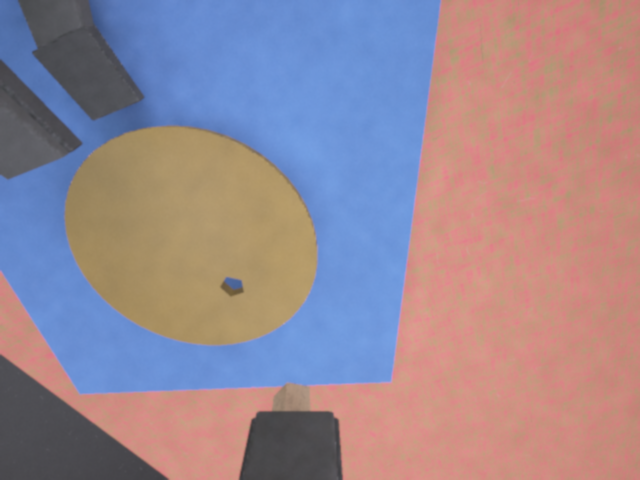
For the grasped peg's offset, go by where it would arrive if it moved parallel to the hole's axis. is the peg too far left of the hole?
no
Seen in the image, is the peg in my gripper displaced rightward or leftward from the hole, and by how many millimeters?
Rightward, 40.8 mm
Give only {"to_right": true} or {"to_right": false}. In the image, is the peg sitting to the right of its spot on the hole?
{"to_right": true}
